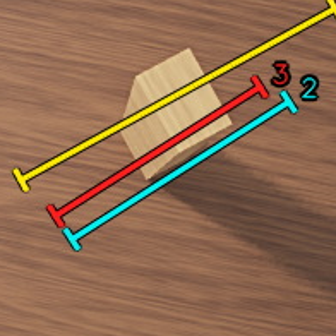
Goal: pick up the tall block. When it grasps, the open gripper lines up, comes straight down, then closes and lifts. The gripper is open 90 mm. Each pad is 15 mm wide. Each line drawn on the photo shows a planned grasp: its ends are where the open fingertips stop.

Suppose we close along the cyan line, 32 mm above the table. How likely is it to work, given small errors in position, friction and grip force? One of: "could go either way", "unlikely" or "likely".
likely
